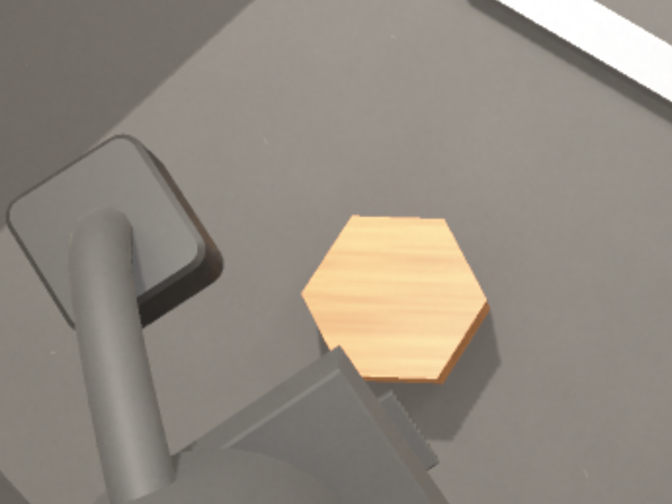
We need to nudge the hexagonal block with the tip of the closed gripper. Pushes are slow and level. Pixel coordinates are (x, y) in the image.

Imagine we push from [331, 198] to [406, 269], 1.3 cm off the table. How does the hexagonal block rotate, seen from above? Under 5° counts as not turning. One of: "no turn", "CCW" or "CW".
CW
